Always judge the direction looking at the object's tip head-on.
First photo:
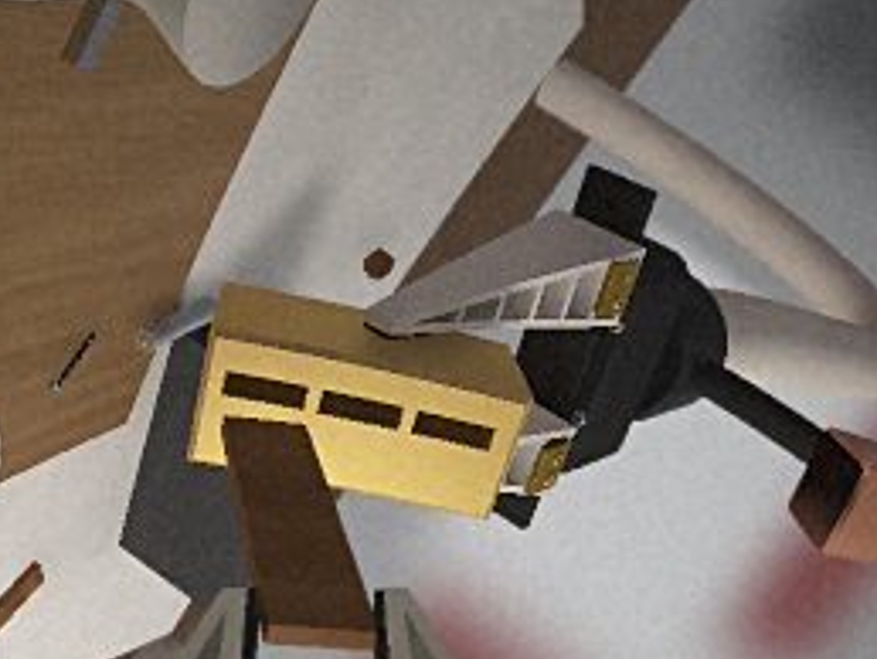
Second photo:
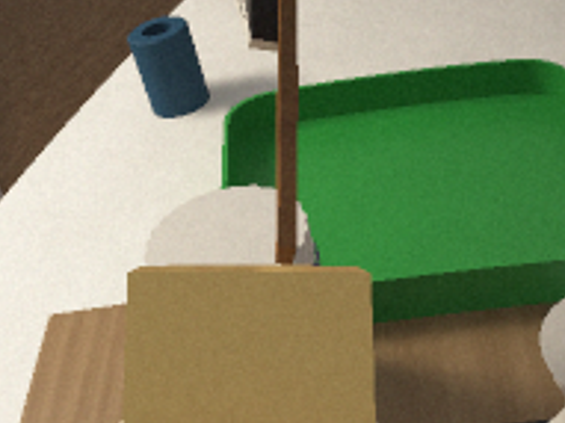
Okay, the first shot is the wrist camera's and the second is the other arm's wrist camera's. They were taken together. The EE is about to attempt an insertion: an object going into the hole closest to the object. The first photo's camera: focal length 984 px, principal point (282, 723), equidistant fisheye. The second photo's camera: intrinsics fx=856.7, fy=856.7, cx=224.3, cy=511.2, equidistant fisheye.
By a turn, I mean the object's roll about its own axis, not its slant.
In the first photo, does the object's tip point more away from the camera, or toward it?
Away

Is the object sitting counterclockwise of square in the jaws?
Yes
